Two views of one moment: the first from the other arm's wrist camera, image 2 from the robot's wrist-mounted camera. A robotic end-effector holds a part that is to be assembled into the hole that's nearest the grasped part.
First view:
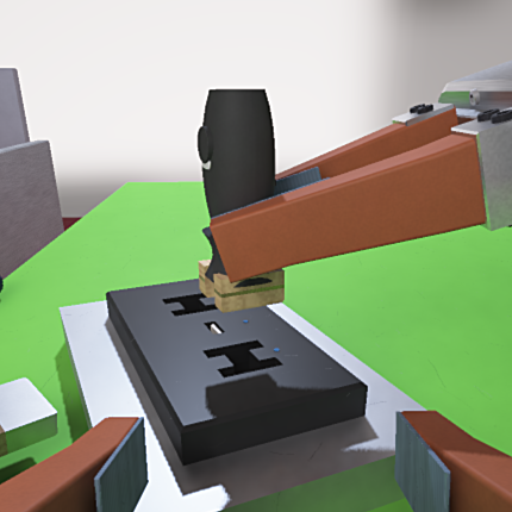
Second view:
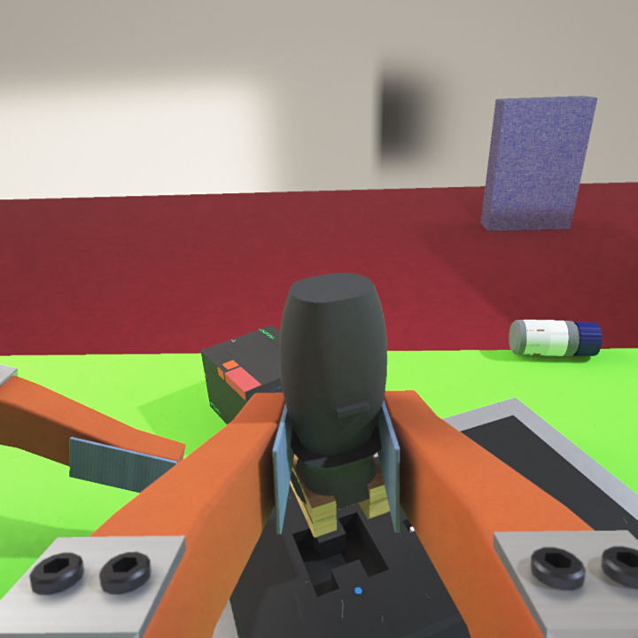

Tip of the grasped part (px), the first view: (240, 297)
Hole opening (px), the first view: (241, 357)
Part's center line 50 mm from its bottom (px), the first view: (237, 143)
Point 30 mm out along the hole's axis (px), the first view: (240, 279)
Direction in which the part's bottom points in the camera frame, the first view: [0.01, 0.90, 0.43]
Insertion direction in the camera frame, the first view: [0.01, 0.90, 0.43]
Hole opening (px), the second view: (338, 551)
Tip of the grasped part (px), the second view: (337, 496)
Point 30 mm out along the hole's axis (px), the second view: (337, 479)
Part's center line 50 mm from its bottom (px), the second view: (333, 344)
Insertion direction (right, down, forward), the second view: [0.04, 0.88, 0.47]
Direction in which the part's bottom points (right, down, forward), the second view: [0.04, 0.88, 0.47]
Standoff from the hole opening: 23.5 mm
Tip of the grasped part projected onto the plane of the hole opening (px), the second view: (338, 551)
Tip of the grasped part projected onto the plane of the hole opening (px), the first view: (241, 357)
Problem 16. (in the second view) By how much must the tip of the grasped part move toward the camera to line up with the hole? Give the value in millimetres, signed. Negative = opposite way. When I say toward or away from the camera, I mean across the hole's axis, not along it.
-0.1
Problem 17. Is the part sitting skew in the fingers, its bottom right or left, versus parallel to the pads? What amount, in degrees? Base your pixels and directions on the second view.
0°
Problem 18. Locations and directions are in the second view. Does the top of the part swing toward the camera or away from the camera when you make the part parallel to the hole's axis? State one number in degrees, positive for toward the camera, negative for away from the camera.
0
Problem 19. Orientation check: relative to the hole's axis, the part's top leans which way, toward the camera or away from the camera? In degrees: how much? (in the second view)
0°
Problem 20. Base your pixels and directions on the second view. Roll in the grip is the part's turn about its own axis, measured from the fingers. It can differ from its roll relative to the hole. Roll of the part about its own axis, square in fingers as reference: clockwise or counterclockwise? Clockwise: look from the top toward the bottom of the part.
Counterclockwise
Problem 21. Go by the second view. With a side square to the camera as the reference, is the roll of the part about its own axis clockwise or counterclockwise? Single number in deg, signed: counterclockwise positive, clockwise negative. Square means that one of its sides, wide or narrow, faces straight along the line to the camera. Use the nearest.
22
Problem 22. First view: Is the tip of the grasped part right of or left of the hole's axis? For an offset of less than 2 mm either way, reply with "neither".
neither
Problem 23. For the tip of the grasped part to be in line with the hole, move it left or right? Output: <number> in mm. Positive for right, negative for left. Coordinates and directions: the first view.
-0.1
